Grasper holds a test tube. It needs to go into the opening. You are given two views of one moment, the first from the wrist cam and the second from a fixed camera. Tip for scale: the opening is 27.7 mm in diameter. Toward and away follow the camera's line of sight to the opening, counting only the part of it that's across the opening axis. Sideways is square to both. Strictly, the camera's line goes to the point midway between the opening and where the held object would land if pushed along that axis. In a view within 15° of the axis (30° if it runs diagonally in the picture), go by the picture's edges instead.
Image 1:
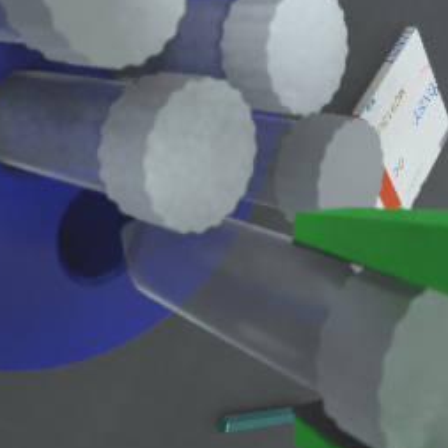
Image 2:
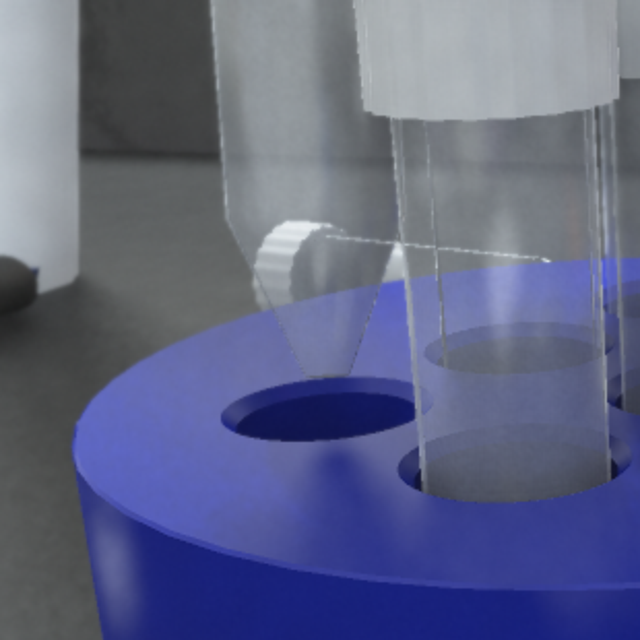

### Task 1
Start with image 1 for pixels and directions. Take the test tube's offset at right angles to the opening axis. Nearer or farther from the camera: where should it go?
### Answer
nearer
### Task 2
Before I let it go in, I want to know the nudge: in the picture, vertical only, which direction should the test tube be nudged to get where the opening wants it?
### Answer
Down
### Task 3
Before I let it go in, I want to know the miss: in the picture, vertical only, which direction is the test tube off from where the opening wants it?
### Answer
Up
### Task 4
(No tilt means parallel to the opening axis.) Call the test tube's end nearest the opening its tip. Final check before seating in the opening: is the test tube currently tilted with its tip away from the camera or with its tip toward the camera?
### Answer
It is tilted with its tip 12° away from the camera.
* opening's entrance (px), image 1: (103, 231)
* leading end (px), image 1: (131, 233)
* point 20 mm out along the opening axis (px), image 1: (149, 247)
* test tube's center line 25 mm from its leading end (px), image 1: (175, 252)
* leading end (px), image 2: (327, 376)
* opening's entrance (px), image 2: (328, 407)
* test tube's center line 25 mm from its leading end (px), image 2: (316, 202)
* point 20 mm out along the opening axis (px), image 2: (314, 276)
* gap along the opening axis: 6 mm
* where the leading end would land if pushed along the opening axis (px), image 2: (331, 416)
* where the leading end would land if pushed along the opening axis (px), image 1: (117, 228)
